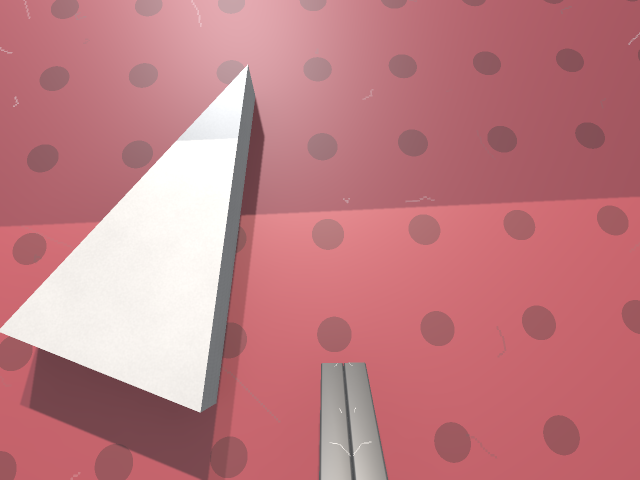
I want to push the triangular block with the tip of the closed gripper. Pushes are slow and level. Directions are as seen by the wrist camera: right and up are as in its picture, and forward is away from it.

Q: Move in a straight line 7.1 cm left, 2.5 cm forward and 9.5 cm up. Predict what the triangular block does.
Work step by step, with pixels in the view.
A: The push goes from [342, 376] to [165, 122].
In the view, it goes mostly up.
The center of mass is at [165, 259].
The push's line passes right of the center of mass.
Pushing up, right of the center of mass, turns it counterclockwise.
Answer: It slides, and turns counterclockwise by about 25° (seen from above).
